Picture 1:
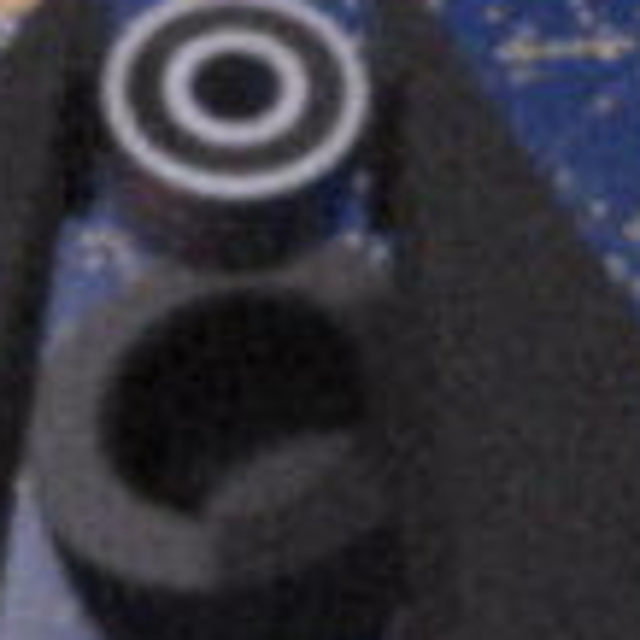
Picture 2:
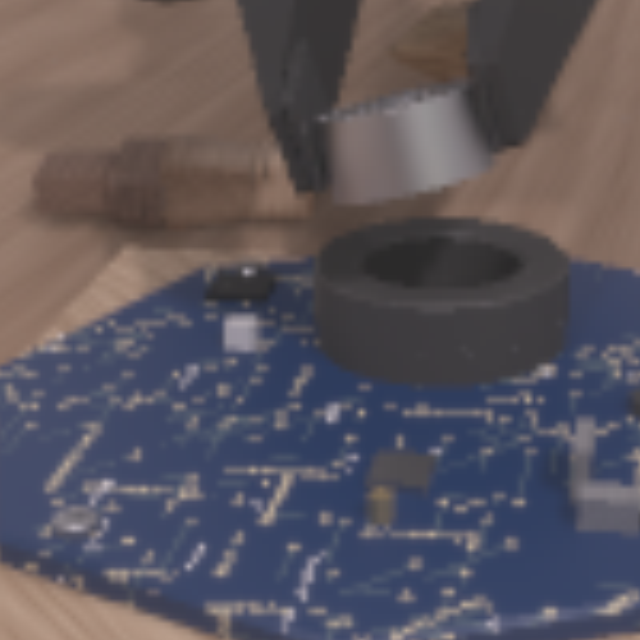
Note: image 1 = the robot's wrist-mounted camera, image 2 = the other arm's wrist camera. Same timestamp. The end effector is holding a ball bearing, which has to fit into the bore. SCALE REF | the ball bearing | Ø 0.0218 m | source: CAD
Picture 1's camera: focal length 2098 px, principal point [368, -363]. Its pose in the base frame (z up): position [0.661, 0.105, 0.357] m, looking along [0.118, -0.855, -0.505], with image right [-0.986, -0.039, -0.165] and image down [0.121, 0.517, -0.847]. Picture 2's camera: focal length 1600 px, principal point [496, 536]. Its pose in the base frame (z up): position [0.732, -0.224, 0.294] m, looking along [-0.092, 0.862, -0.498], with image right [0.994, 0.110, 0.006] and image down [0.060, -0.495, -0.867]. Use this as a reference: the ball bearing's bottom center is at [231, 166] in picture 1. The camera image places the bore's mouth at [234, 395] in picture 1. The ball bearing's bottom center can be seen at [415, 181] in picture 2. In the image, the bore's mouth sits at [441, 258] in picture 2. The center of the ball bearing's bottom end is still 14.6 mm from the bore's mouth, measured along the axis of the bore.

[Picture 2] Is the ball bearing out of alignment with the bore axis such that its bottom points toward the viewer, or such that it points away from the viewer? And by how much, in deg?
10° toward
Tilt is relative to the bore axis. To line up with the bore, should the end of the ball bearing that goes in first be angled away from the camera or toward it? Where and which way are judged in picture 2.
away
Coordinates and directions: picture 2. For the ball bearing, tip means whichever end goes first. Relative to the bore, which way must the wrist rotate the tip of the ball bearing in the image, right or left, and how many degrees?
Left, 13 degrees
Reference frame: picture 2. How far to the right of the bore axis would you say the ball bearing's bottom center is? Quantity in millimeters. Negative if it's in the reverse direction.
-3.3
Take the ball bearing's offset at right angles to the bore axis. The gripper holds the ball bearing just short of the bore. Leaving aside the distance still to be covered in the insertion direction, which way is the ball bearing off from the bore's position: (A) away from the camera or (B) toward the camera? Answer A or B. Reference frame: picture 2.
B
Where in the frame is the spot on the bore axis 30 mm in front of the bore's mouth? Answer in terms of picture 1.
[157, 135]
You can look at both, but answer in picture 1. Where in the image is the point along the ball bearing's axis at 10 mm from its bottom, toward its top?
[235, 90]
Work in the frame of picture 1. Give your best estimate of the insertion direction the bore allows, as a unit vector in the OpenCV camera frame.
[0.16, 0.85, 0.51]
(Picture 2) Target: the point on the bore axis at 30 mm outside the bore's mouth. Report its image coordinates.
[438, 40]
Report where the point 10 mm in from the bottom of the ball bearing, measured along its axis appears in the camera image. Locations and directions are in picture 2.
[397, 104]
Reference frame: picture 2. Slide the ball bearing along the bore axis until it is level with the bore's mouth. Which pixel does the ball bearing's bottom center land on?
[417, 287]
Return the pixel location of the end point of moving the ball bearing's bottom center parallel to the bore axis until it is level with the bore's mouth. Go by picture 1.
[263, 285]
